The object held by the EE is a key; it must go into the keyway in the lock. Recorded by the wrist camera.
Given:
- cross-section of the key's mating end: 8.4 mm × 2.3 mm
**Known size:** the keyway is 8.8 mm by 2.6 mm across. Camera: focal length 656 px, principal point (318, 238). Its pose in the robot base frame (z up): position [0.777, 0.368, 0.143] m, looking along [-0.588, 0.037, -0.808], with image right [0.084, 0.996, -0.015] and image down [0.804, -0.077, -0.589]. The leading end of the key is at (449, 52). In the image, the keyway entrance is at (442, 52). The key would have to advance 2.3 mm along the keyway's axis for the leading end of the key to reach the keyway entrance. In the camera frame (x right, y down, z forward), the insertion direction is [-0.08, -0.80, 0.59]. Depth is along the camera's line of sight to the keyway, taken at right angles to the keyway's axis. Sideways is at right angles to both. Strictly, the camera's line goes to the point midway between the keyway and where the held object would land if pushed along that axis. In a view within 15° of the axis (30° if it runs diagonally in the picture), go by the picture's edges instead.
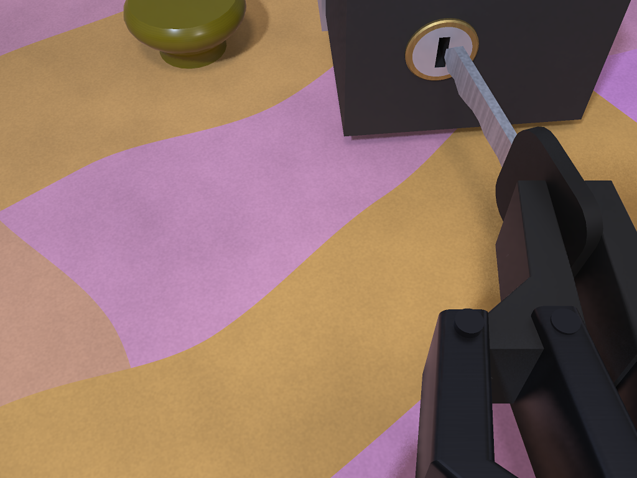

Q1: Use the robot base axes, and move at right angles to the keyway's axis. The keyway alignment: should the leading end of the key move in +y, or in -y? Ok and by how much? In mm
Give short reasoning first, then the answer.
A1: Move right ≈ -1.6 mm, along [0.00, 0.93, 0.37]
Move away from the camera ≈ 1.3 mm, along [0.00, 0.37, -0.93]
y: -1.6 × 0.93 + 1.3 × 0.37 = -1.0 mm
Answer: -y, 1.0 mm

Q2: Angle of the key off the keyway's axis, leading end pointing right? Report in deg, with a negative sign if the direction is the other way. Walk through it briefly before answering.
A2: Leading end at (449, 52)
50 mm back along its center line: (551, 222)
If it were straight, that would be at (502, 218)
The difference has a component of 46.6 px right
At about 5.38 px/mm, that's 46.6 / 5.38 = 8.7 mm
Its rear end leans asin(8.7 / 50) = 10° that way, so its leading end points left
Answer: -10

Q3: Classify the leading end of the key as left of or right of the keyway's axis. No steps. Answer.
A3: right

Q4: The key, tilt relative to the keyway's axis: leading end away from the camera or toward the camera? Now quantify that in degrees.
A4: toward, 10°

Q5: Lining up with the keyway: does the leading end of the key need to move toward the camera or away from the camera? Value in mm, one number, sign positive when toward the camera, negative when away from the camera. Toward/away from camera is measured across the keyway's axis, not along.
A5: -1.3

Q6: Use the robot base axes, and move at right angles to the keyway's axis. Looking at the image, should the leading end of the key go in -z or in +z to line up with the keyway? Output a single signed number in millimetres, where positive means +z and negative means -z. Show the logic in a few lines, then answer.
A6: Move right ≈ -1.6 mm, along [0.00, 0.93, 0.37]
Move away from the camera ≈ 1.3 mm, along [0.00, 0.37, -0.93]
z: -1.6 × 0.37 + 1.3 × -0.93 = -1.8 mm
Answer: -1.8

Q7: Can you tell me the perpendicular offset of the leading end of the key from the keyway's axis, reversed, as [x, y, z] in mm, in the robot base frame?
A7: [0.0, -1.1, -1.8]

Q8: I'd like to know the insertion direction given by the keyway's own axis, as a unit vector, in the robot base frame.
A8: [-1.00, 0.00, 0.00]
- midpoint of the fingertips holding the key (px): (550, 215)
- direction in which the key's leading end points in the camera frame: [-0.30, -0.82, 0.49]
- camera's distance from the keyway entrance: 16.6 cm
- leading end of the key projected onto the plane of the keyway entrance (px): (447, 46)
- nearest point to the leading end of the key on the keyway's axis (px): (444, 58)
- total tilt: 14°
